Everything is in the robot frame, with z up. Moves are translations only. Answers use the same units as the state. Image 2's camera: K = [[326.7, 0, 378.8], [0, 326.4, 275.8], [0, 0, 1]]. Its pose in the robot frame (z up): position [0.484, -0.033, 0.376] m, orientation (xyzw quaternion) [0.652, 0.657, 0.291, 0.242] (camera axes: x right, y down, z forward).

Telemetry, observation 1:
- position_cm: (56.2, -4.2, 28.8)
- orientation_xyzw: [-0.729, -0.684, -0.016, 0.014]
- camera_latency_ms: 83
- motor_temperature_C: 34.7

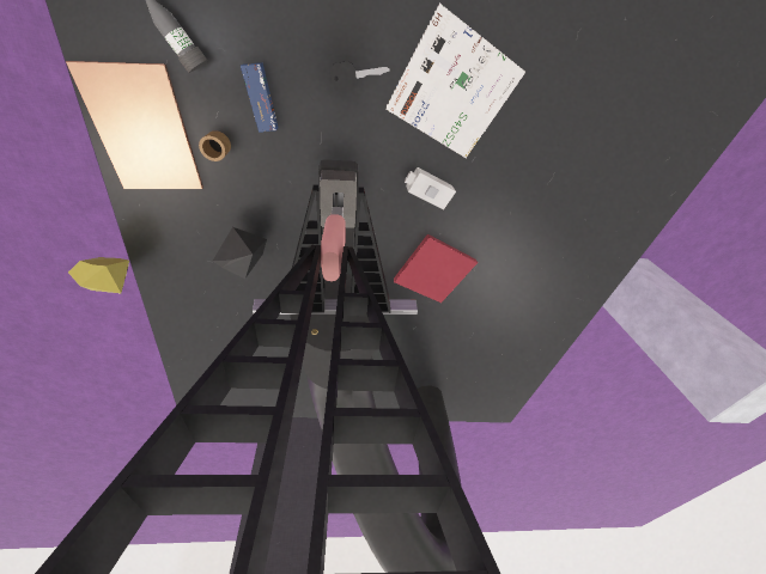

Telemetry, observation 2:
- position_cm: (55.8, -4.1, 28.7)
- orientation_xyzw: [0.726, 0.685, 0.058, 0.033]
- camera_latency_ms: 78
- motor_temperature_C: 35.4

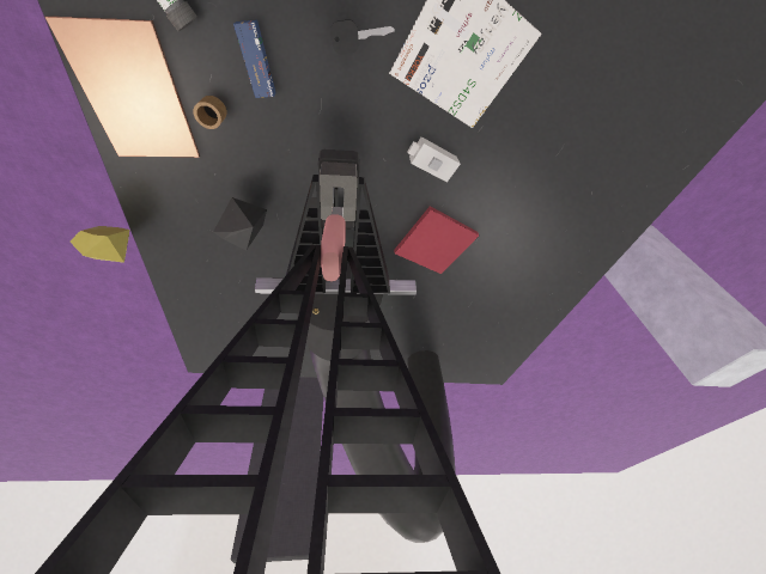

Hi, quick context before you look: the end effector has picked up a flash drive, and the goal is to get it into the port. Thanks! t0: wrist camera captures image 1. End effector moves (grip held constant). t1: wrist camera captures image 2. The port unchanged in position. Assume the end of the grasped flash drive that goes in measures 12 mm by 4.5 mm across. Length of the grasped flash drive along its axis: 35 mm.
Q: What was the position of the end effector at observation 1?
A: (56.2, -4.2, 28.8)
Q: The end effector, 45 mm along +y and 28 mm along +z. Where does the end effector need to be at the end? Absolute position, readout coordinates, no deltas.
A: (55.8, 0.4, 31.5)
